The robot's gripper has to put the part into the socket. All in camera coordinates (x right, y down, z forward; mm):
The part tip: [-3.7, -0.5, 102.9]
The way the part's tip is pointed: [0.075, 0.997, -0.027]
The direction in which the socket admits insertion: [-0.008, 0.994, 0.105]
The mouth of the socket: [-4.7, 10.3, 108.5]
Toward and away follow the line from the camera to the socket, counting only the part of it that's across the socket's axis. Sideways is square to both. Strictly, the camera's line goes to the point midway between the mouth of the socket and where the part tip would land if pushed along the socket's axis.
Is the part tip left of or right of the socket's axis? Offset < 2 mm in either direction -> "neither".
neither
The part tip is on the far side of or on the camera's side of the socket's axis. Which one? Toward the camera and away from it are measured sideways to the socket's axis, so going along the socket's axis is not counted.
camera's side
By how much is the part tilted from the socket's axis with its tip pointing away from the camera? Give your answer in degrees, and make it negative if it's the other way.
-8
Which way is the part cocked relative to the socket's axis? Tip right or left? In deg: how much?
right, 4 degrees
